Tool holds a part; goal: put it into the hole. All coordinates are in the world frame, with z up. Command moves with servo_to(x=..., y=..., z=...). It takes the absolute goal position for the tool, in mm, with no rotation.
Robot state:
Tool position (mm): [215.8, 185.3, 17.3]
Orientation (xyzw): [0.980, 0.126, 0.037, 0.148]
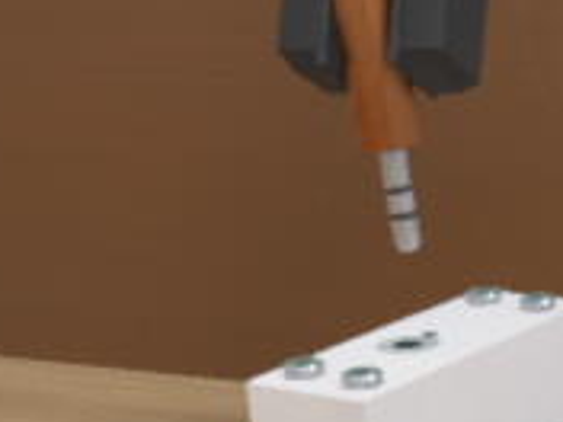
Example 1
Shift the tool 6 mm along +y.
servo_to(x=215.8, y=191.3, z=17.3)
